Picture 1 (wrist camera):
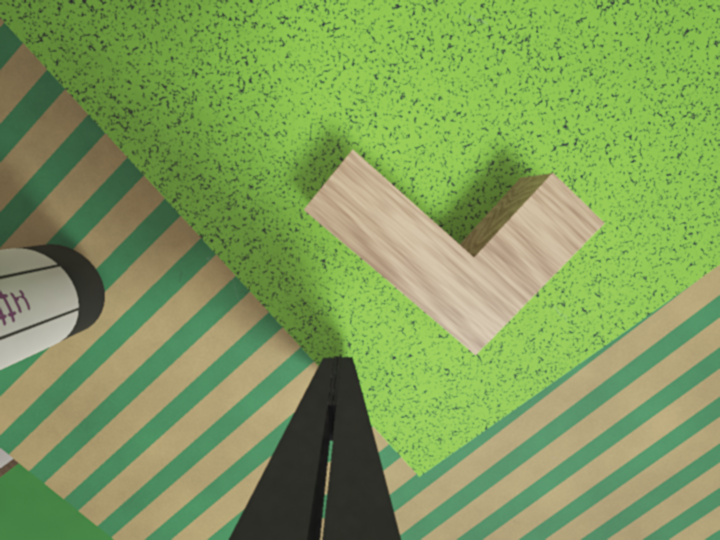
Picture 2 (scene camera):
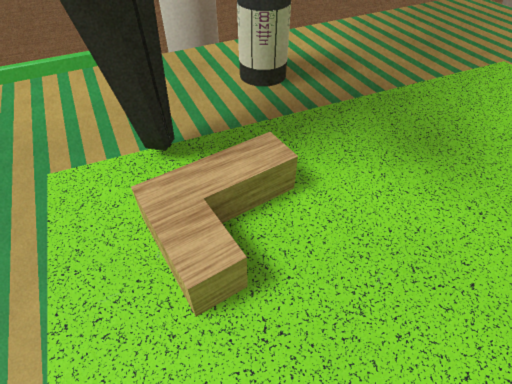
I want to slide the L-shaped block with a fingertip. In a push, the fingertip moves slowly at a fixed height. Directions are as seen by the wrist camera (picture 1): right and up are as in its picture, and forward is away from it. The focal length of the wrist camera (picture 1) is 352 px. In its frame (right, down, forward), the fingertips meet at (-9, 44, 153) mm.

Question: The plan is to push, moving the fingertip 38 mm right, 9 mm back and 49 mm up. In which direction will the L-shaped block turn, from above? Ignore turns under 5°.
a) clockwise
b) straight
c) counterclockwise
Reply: b
